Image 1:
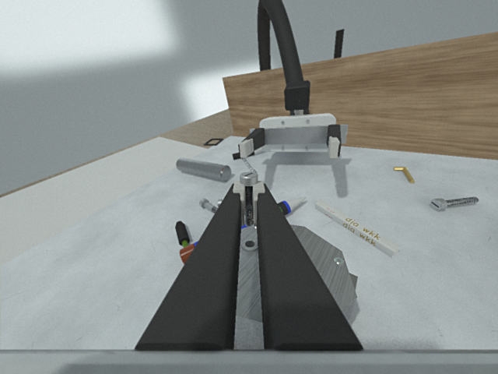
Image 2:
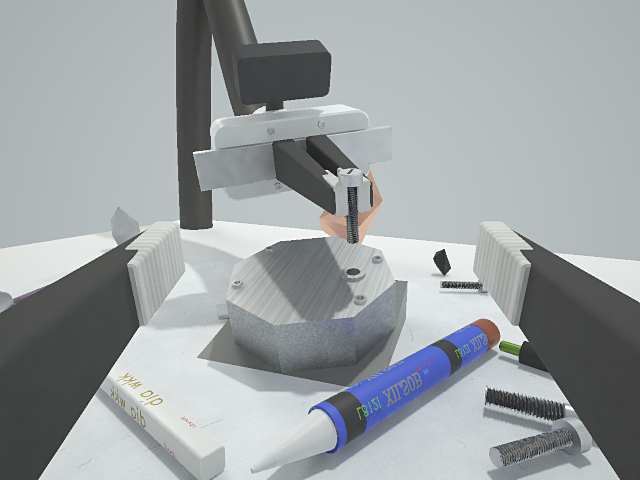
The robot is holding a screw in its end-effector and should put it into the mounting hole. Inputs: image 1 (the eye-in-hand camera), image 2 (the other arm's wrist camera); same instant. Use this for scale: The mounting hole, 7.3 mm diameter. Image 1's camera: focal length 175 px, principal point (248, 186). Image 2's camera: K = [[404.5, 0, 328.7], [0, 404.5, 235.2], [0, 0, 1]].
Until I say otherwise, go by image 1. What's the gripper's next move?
Move the screw 0.7 mm right. Then slide it straight in.
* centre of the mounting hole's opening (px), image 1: (250, 243)
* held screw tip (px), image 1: (249, 224)
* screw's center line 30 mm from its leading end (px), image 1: (248, 183)
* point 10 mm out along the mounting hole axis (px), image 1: (250, 232)
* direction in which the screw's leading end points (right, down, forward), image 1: [0.00, 0.93, 0.38]
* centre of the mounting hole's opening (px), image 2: (353, 271)
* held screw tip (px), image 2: (353, 241)
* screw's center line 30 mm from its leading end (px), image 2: (350, 184)
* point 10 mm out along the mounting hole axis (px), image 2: (352, 254)
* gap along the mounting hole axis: 17.1 mm
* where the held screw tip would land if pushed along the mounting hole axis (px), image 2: (354, 271)
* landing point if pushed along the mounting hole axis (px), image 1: (249, 243)
